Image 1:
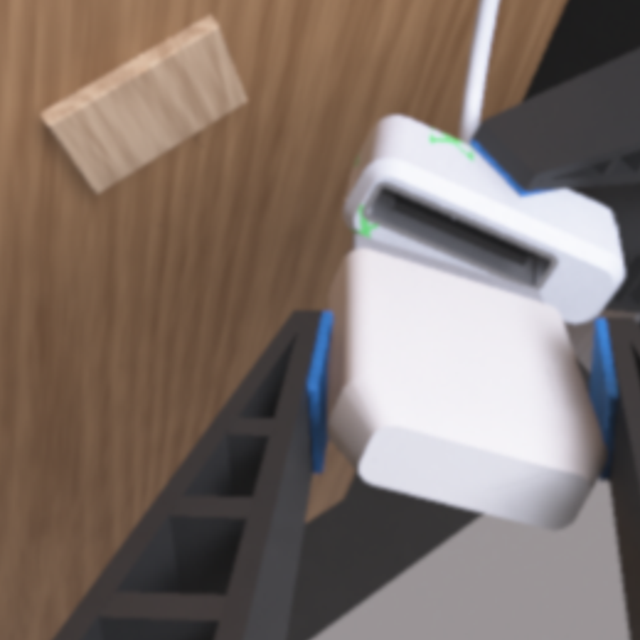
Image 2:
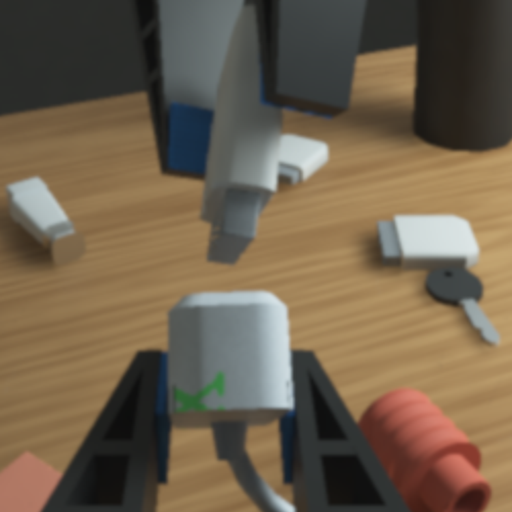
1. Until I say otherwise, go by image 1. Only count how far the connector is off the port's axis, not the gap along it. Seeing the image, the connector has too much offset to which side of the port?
The left
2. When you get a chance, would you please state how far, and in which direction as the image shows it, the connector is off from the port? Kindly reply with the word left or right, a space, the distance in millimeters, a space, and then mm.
left 3 mm
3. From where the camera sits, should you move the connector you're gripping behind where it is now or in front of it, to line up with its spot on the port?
Behind
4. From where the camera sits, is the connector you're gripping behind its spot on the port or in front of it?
In front
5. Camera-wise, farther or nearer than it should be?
Nearer
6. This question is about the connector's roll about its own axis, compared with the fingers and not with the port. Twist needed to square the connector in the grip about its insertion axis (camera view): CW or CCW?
CCW
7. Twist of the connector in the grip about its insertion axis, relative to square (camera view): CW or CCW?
CW
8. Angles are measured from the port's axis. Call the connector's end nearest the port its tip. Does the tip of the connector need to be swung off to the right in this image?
Yes.
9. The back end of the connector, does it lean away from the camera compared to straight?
No
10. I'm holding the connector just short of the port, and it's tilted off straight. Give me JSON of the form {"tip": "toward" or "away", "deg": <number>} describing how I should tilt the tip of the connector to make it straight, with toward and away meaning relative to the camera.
{"tip": "toward", "deg": 7}
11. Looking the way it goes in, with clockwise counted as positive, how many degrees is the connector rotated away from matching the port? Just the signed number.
-4
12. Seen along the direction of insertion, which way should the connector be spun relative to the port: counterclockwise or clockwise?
It should be spun clockwise.
